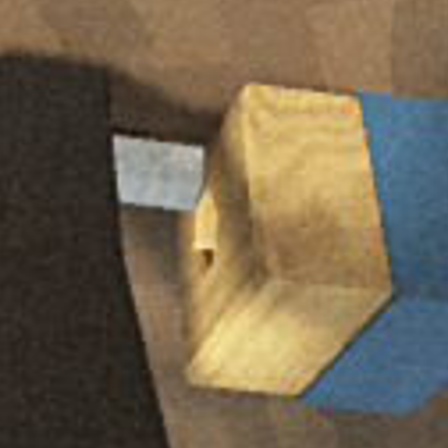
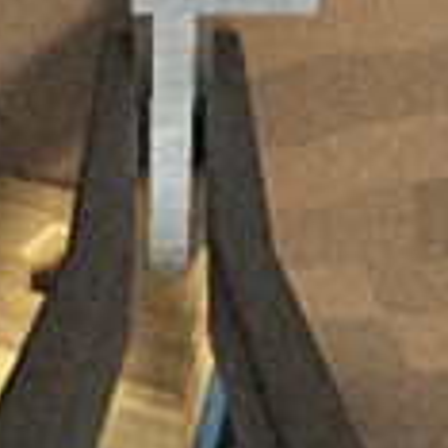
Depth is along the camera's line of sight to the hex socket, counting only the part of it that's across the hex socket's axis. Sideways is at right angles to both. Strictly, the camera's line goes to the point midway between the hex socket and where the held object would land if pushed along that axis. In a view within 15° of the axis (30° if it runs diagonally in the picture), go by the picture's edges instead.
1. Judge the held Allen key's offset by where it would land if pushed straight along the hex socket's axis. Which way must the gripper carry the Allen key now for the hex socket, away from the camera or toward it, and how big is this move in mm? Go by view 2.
Away from the camera, 4 mm.
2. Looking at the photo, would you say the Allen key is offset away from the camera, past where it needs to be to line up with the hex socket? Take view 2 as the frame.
No
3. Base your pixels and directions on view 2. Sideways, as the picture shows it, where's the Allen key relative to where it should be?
Too far right
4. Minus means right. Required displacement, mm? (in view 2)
13 mm
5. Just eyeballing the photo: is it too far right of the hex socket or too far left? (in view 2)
It's too far right.
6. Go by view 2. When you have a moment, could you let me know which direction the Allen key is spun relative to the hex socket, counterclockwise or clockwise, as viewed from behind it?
Counterclockwise
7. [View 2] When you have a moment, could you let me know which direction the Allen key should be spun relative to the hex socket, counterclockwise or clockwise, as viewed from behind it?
Clockwise
